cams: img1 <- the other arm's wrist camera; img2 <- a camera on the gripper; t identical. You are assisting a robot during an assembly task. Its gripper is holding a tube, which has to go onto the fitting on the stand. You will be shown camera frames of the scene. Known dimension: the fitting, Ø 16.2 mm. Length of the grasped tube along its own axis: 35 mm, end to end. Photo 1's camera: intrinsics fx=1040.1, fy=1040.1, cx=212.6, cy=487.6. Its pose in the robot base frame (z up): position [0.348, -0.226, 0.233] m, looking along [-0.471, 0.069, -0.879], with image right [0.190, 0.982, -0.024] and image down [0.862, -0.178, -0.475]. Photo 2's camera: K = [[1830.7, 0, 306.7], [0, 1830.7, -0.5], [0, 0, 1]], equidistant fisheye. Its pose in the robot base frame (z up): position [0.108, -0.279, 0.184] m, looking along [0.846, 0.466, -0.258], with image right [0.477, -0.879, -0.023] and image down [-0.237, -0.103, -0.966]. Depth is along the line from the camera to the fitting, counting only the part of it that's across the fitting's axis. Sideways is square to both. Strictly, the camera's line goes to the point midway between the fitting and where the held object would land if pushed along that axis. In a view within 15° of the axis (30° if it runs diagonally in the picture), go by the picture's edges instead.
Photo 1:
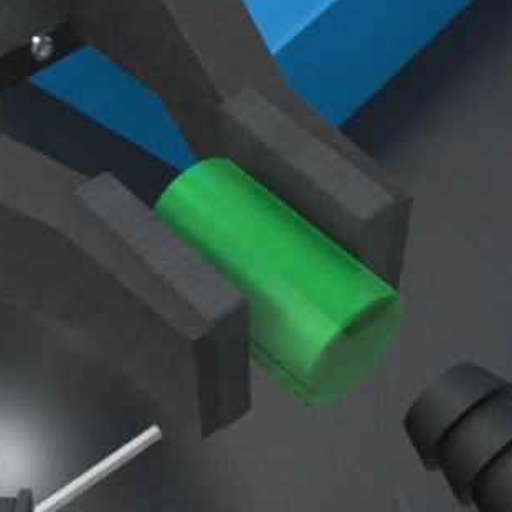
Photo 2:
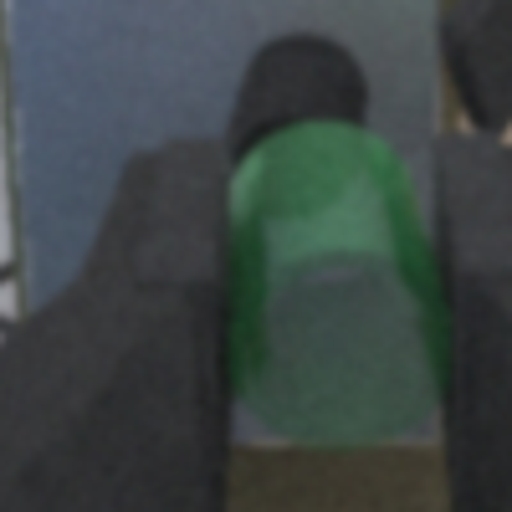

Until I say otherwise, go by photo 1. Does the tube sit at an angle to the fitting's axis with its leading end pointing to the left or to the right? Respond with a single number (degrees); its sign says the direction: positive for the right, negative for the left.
5
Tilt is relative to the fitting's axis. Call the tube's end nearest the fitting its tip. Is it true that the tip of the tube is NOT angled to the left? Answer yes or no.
yes
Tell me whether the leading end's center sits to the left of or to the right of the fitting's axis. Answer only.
Left
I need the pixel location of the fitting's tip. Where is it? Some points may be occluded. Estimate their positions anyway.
(439, 396)
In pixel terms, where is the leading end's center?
(355, 352)
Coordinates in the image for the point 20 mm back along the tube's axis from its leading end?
(257, 271)
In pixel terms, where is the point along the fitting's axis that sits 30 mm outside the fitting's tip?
(303, 261)
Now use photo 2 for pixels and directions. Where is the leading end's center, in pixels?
(322, 210)
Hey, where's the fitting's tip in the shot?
(288, 169)
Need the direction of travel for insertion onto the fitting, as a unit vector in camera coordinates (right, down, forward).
[0.06, -0.26, 0.96]
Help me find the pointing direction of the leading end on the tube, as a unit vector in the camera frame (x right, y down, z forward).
[-0.04, -0.26, 0.97]
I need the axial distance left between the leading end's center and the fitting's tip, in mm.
13
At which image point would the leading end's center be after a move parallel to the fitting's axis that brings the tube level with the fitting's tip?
(328, 169)
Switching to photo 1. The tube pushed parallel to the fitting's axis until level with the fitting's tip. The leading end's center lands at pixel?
(414, 413)
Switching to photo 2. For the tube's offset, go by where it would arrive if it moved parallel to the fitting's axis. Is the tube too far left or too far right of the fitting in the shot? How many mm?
Right, 4 mm
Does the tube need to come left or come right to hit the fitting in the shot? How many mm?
Left, 4 mm
